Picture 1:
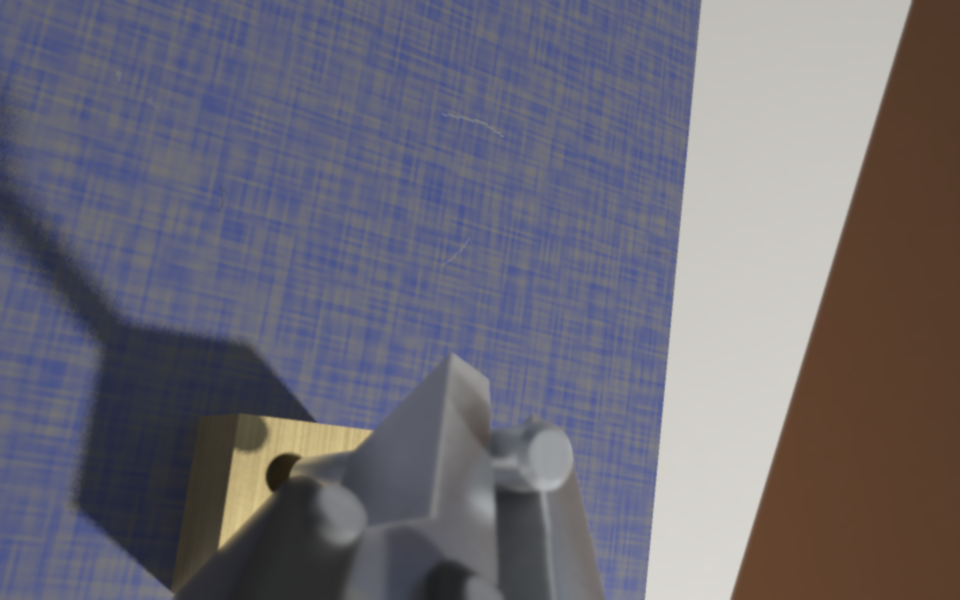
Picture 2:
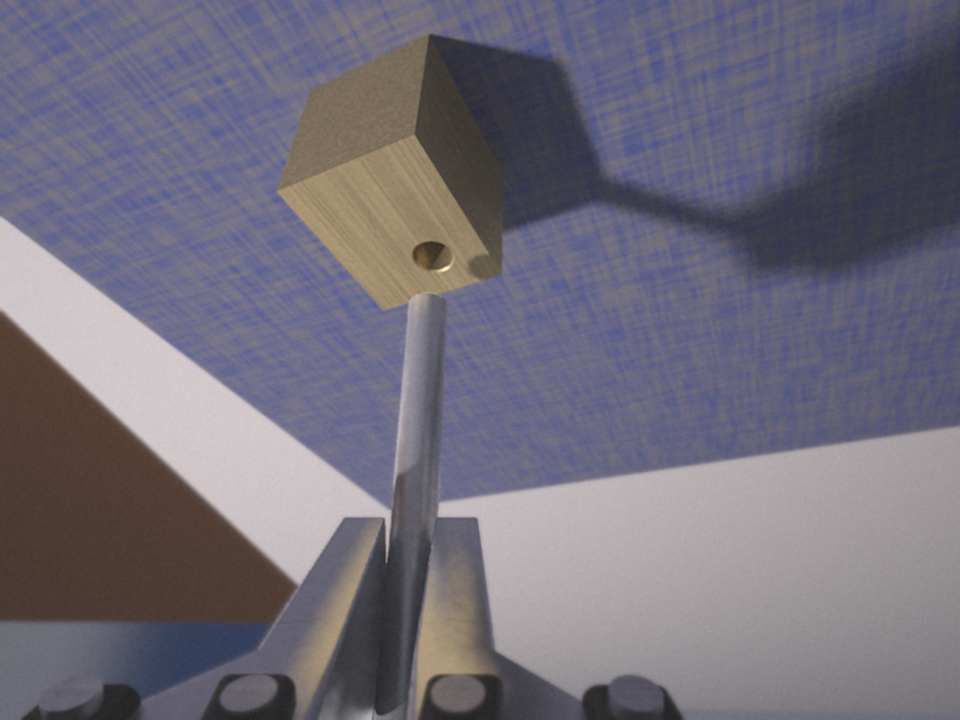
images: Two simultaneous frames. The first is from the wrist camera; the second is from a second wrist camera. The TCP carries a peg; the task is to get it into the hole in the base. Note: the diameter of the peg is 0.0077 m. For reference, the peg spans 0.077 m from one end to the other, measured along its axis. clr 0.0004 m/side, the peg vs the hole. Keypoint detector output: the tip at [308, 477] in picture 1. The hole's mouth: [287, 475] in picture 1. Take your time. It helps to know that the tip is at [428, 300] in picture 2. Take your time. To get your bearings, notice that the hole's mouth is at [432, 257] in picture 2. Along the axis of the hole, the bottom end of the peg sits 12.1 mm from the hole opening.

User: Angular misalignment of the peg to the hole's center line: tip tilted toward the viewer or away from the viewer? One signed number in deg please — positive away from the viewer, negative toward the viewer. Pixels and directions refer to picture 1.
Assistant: -1
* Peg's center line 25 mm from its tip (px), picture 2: [421, 414]
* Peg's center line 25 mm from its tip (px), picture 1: [363, 472]
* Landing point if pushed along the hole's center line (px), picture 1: [287, 475]
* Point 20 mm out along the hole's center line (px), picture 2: [425, 332]
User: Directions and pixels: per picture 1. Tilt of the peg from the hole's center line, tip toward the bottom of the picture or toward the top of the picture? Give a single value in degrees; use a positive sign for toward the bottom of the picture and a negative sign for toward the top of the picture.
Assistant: 4
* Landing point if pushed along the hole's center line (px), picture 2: [432, 257]
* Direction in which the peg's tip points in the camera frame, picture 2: [0.01, -0.85, 0.53]
